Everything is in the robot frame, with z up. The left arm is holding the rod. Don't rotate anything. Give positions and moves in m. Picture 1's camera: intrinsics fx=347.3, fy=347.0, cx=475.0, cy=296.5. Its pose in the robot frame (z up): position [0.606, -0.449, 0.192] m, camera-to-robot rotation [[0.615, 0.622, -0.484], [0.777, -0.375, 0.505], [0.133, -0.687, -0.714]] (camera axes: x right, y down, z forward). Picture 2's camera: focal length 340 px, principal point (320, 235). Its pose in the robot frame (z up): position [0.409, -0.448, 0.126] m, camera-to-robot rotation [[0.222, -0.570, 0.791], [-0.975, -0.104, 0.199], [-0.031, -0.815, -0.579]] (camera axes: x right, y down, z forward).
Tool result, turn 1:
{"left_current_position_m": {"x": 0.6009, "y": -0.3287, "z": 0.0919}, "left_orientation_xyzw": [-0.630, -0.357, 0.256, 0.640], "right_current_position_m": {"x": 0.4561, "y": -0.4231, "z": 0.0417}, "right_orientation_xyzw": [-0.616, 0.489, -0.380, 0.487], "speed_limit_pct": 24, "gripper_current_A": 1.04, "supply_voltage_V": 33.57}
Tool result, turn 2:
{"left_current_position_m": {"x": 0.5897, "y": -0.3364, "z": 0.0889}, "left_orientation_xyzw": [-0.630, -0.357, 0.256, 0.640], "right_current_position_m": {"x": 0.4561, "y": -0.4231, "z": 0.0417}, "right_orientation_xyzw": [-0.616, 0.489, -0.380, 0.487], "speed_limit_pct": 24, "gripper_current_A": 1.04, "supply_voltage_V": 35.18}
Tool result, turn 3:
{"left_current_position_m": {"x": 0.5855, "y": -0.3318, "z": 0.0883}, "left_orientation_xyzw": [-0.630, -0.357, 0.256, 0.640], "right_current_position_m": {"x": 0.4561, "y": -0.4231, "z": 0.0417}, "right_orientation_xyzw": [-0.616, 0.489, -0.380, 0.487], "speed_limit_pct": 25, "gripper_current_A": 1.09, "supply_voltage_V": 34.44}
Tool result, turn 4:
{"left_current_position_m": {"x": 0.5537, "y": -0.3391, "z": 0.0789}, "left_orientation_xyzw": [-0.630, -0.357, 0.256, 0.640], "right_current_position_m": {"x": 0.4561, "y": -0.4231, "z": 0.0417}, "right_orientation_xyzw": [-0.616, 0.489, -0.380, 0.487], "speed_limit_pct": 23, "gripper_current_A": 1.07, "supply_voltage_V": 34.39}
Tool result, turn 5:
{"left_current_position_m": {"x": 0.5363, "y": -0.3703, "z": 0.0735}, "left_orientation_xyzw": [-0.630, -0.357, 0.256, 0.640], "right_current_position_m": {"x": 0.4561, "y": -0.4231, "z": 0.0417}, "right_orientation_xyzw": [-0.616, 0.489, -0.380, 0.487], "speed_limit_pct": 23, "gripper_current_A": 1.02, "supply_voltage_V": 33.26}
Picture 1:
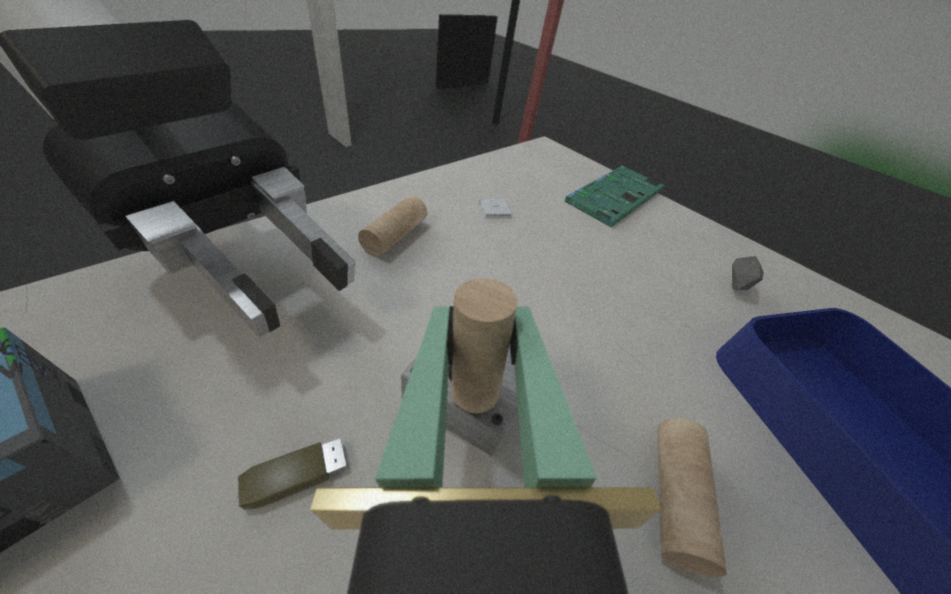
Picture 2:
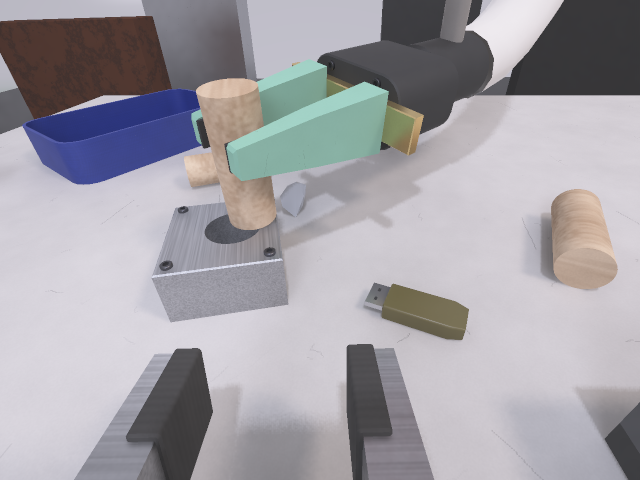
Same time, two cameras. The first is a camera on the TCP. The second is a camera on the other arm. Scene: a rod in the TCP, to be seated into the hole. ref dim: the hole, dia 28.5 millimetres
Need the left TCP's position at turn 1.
{"x": 0.6009, "y": -0.3287, "z": 0.0919}

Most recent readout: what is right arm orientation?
[-0.616, 0.489, -0.380, 0.487]

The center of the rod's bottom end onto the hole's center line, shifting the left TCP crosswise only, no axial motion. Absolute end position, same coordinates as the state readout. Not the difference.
{"x": 0.5258, "y": -0.3632, "z": 0.0735}
